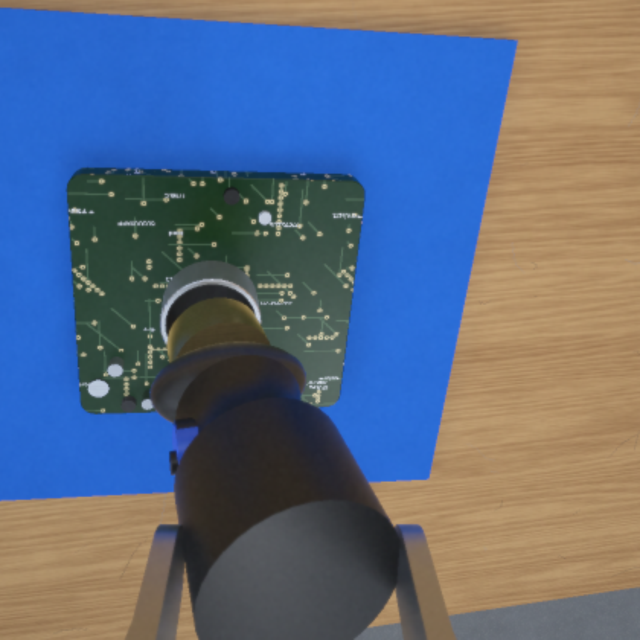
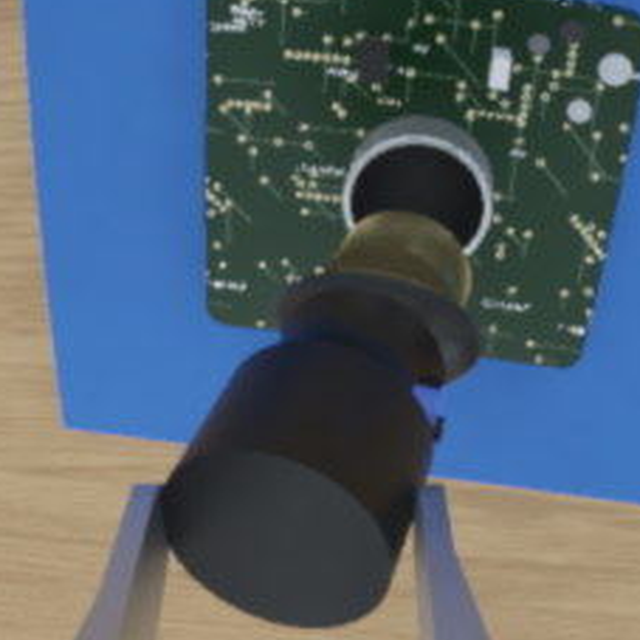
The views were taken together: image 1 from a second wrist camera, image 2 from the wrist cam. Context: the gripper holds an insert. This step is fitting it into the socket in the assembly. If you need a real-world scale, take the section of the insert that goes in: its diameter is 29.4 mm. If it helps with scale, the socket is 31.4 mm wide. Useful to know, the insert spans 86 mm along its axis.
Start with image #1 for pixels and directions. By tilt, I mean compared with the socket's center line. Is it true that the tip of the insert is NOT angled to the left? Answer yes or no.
no
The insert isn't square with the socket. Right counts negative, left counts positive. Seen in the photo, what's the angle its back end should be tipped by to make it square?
9°
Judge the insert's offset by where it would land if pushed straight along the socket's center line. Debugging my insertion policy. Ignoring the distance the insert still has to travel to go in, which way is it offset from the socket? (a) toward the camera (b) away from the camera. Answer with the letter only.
a
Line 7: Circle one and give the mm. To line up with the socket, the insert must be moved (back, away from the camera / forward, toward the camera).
Back, away from the camera, 6.6 mm
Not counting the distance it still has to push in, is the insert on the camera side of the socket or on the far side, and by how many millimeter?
On the camera side, 6.6 mm.
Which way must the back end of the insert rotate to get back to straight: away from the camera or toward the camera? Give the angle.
Away from the camera, 3°
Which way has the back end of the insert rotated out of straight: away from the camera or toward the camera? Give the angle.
Toward the camera, 3°
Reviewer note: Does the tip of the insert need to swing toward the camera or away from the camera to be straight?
The tip needs to swing 3° toward the camera.
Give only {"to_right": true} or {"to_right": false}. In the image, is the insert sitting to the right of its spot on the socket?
{"to_right": true}
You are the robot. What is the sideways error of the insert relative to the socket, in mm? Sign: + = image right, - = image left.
+0.8 mm
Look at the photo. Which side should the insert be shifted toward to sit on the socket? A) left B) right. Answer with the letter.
A
